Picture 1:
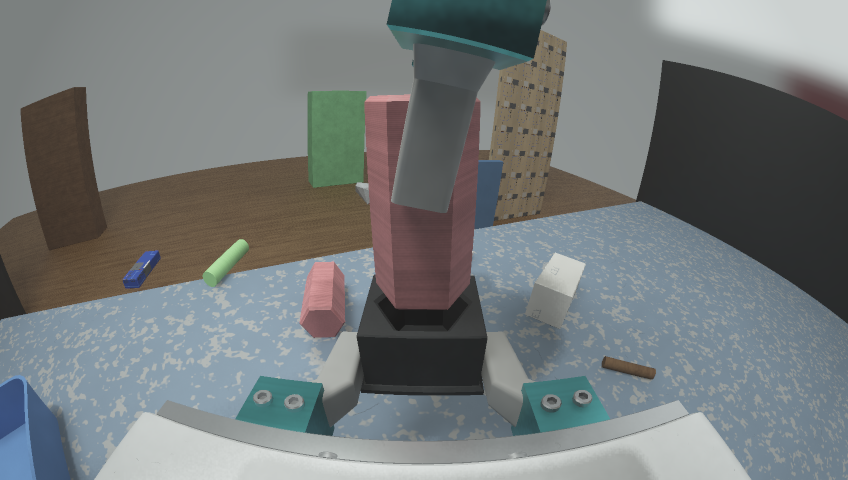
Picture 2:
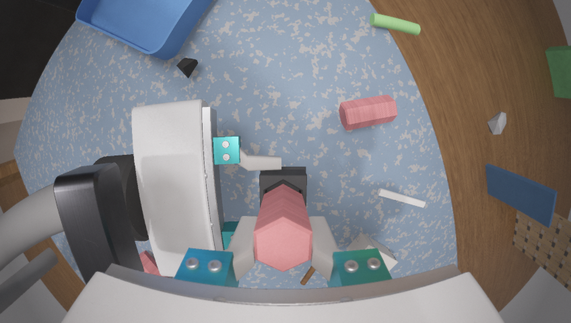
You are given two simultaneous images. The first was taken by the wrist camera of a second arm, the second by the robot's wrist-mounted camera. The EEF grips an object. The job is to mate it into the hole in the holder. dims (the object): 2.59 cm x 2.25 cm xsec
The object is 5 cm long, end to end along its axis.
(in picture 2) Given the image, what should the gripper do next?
It's lined up and straight, so guide it straight in.
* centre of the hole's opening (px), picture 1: (422,301)
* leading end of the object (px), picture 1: (422,287)
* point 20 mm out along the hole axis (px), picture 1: (422,238)
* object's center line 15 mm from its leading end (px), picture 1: (422,238)
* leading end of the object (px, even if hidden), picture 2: (283,204)
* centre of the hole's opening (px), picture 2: (283,201)
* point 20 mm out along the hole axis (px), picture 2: (283,213)
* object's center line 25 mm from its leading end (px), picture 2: (283,221)
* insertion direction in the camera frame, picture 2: [-0.01, -0.17, 0.98]
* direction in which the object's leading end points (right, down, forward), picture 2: [-0.01, -0.17, 0.98]
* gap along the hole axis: 0.52 cm
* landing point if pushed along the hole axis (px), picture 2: (283,201)
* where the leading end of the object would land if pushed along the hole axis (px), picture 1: (422,301)
